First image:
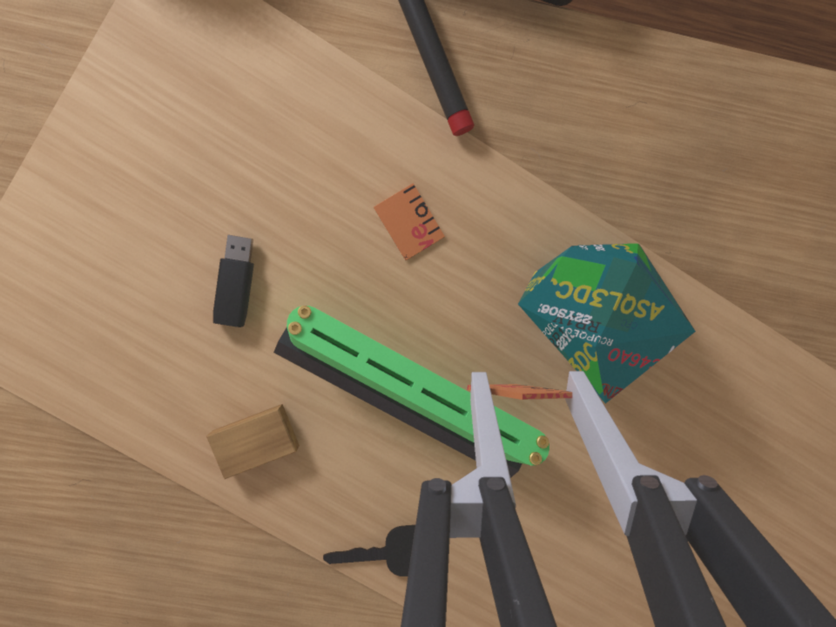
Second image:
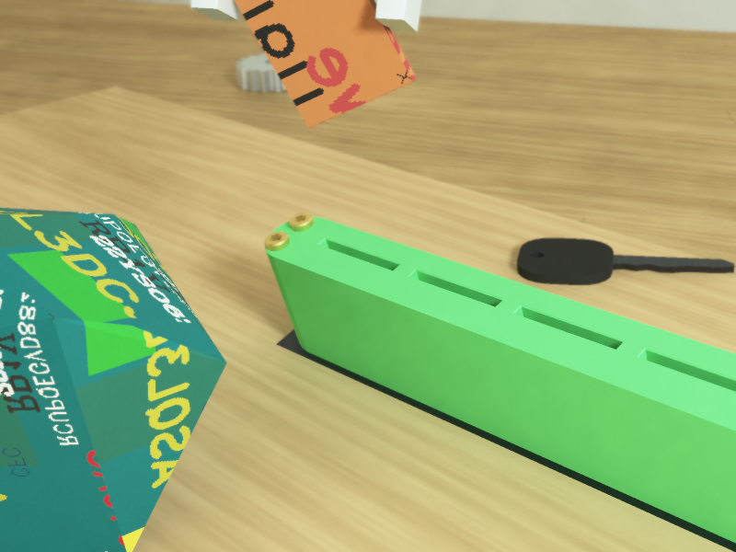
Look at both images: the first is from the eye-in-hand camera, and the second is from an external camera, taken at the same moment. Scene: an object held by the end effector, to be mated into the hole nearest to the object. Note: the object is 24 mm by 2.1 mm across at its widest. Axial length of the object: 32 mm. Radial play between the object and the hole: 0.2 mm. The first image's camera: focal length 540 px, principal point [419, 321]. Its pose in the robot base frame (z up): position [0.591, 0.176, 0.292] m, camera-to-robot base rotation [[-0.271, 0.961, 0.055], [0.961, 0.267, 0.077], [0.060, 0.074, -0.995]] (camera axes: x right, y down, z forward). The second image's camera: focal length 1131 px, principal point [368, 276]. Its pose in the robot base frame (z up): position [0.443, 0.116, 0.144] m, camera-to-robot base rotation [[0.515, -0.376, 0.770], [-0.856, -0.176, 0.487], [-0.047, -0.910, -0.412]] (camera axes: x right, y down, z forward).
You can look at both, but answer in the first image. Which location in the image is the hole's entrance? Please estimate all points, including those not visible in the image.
[444, 402]
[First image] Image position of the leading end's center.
[492, 387]
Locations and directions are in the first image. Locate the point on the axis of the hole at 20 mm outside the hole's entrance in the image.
[455, 401]
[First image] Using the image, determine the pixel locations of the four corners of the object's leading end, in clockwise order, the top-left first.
[467, 384], [516, 384], [516, 389], [467, 390]
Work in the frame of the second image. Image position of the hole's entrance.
[454, 287]
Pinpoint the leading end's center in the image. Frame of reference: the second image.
[361, 103]
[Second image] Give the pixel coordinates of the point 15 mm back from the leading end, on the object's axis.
[322, 34]
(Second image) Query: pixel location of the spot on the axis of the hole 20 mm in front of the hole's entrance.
[435, 211]
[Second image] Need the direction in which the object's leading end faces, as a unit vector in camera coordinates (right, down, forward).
[0.48, 0.81, 0.33]
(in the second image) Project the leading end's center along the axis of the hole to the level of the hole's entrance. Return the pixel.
[416, 301]
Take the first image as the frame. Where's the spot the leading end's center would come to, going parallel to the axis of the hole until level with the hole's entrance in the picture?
[459, 392]
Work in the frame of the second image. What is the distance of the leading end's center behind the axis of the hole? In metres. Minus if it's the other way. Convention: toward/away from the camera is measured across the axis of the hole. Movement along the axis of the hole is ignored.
-0.0017
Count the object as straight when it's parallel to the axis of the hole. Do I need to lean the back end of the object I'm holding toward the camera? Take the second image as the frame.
Yes.
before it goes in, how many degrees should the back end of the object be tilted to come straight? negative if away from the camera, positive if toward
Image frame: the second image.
+14.5°
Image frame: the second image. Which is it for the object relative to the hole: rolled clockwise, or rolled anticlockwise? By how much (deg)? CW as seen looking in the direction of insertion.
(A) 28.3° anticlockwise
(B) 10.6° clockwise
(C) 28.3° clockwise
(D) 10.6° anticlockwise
A
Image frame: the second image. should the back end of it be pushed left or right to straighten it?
right
